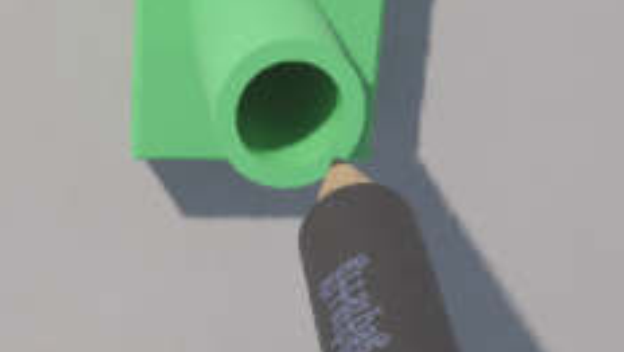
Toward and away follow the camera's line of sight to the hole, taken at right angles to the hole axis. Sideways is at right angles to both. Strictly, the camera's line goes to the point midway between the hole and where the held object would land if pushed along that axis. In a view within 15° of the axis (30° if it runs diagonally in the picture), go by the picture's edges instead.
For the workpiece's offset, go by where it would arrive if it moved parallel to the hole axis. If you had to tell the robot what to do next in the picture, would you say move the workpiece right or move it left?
I'd say move it left.
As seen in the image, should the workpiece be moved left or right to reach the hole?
Left
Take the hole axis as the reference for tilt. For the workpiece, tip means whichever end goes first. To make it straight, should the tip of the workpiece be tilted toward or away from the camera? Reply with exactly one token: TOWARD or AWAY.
AWAY
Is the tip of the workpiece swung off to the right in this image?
Yes.
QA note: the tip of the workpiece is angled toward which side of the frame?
Right
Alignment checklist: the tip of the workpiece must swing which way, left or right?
left
